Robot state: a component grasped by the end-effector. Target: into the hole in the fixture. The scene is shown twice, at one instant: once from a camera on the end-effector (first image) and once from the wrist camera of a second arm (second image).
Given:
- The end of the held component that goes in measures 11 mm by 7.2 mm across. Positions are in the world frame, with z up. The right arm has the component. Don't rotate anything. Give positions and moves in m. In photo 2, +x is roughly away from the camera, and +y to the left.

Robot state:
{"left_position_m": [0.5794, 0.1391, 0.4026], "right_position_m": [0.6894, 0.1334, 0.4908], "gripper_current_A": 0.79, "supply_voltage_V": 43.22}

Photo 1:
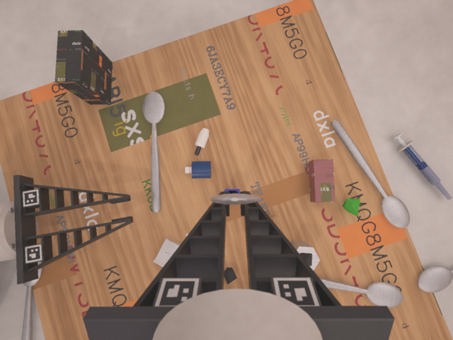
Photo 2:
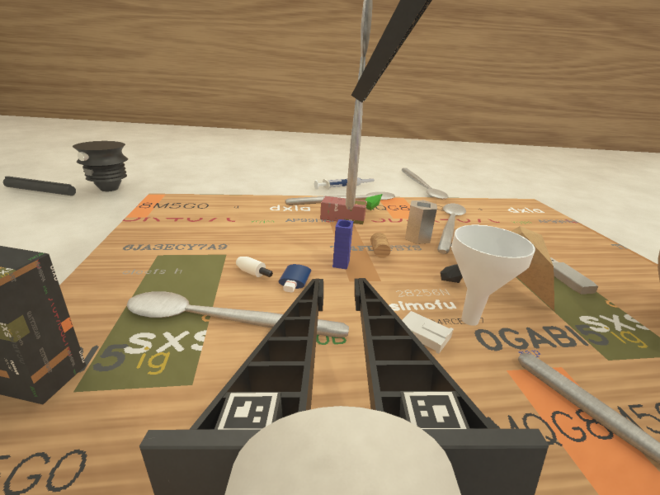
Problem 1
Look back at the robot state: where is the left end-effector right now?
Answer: [0.5794, 0.1391, 0.4026]
